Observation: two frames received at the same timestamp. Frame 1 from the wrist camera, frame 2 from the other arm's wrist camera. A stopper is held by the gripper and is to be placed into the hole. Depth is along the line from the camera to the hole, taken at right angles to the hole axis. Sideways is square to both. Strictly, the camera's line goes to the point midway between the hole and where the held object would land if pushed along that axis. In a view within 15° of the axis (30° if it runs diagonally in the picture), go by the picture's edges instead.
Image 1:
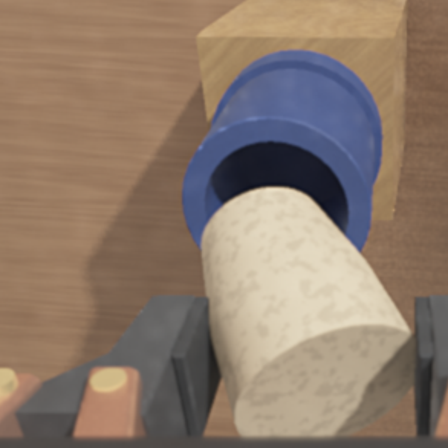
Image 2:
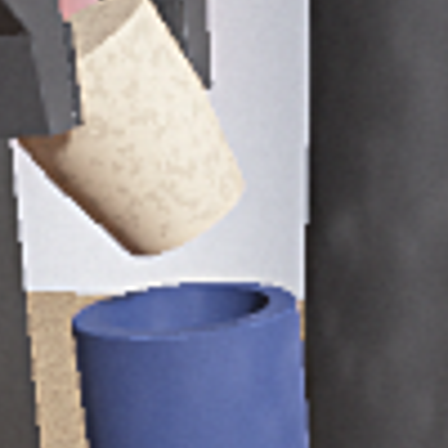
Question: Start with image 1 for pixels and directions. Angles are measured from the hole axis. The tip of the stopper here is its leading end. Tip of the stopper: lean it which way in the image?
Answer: Right
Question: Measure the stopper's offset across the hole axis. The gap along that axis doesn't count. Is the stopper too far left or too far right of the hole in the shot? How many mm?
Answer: Left, 1 mm
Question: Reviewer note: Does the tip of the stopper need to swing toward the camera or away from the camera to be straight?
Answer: The tip needs to swing 9° away from the camera.
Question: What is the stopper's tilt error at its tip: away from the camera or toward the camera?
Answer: The tip is off by 9° toward the camera.
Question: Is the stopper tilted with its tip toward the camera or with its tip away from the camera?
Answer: It's tilted 9° with its tip toward the camera.
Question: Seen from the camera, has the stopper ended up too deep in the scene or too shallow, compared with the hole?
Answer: Too shallow
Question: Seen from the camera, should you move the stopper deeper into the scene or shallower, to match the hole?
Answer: Deeper
